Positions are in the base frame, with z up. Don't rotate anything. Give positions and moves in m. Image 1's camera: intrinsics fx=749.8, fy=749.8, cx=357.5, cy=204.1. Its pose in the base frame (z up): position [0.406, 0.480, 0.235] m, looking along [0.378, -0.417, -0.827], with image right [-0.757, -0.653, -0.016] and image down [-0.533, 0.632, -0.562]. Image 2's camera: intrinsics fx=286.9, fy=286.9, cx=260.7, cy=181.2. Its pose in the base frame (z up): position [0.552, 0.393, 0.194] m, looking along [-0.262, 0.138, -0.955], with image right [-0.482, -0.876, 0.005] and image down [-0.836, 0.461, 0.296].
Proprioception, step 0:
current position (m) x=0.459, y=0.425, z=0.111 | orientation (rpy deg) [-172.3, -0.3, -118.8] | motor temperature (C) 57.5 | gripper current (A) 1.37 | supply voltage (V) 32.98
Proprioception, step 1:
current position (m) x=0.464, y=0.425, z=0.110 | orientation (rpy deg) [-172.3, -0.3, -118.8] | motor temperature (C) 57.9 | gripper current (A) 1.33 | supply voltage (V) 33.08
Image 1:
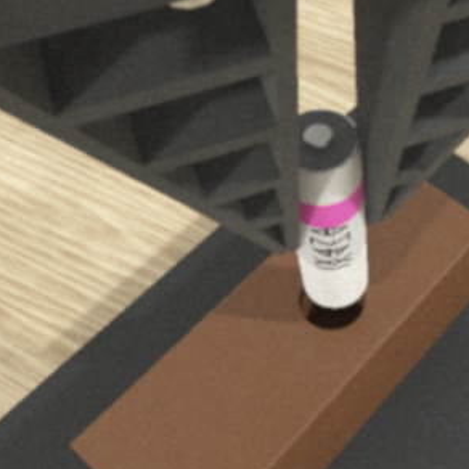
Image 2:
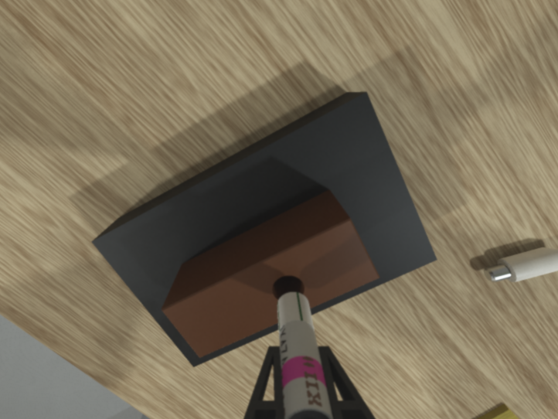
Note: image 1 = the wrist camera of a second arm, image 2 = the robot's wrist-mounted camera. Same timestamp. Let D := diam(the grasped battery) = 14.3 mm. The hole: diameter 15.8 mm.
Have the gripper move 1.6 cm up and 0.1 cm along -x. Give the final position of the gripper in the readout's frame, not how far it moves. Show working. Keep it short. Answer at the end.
Now at x=0.464, y=0.425, z=0.110
Move by x=-0.001, y=0.000, z=0.016
x: 0.464 - 0.001 = 0.463
y: 0.425 + 0.000 = 0.425
z: 0.110 + 0.016 = 0.126
Answer: x=0.463, y=0.425, z=0.126
